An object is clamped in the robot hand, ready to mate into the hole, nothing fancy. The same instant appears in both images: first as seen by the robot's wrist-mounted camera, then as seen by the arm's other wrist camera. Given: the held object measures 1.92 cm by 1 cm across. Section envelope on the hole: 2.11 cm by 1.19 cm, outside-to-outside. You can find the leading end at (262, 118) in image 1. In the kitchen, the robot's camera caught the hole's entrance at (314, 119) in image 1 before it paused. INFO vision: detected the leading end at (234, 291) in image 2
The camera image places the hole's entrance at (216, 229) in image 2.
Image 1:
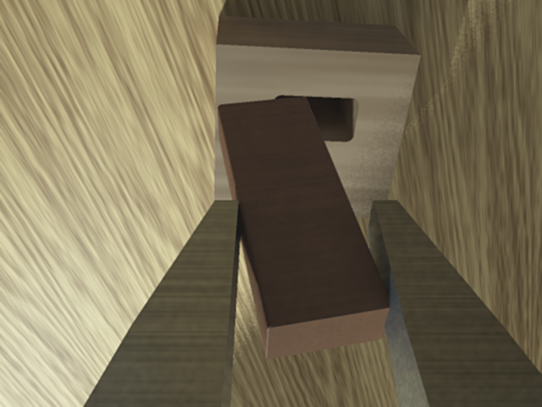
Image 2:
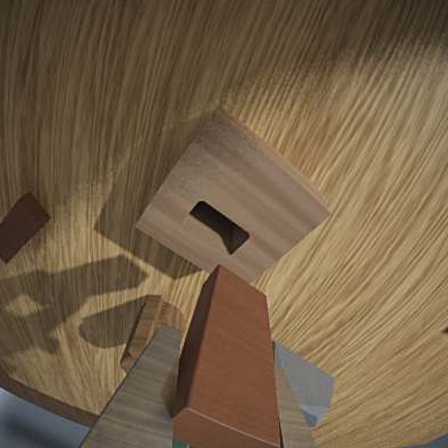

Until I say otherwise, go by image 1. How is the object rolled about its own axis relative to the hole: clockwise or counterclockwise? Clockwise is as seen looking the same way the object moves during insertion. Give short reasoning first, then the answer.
Across its leading end, its midline runs from (218, 123) to (305, 114)
Matched to the hole, that would run from (218, 120) to (304, 116)
So it's rolled about 4° counterclockwise
=> Counterclockwise
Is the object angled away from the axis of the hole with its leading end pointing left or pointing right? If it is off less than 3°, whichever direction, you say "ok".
Left
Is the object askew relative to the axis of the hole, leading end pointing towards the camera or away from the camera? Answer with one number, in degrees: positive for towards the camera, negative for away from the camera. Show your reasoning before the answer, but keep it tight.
Leading end at (262, 118)
50 mm back along its center line: (324, 319)
If it were straight, that would be at (277, 273)
The difference has a component of 62.3 px away from the camera
At about 4.96 px/mm, that's 62.3 / 4.96 = 12.6 mm
Its back end leans asin(12.6 / 50) = 15° that way, so its leading end points towards the camera
=> 15
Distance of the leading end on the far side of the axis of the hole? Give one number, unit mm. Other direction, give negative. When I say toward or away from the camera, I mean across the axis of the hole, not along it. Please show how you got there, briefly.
Image 1: leading end at (262, 118), hole at (314, 119)
Image 2: leading end at (234, 291), hole at (216, 229)
Let g be the gap along the axis, d the offset away from image 1's camera, and s the offset to the right in image 1
s ≈ -11.8 mm
In image 1 it looks -3.4 mm out along the axis: 0.44 g + 0.89 d + 0.09 s = -3.4
In image 2 it looks 18.1 mm out along the axis: 0.53 g - 0.83 d - 0.18 s = 18.1
Solving: g = 14.7 mm, d = -9.9 mm
=> -9.9
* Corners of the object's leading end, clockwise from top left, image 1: (217, 104), (306, 95), (303, 132), (218, 141)
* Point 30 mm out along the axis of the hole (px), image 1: (332, 183)
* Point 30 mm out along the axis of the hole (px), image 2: (203, 293)
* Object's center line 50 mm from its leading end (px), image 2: (221, 429)
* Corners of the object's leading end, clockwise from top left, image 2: (218, 263), (267, 296), (248, 316), (201, 286)
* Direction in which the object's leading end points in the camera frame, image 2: [0.10, -0.40, 0.91]
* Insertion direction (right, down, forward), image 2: [0.10, -0.64, 0.77]
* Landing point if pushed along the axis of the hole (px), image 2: (236, 262)
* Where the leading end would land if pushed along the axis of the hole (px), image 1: (259, 92)
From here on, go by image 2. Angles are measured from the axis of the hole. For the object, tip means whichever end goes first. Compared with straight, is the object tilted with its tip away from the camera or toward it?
It's tilted with its tip away from the camera.
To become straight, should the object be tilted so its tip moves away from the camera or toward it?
It should be tilted so its tip moves toward the camera.
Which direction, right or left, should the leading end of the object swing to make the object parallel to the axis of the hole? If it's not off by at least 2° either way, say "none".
none
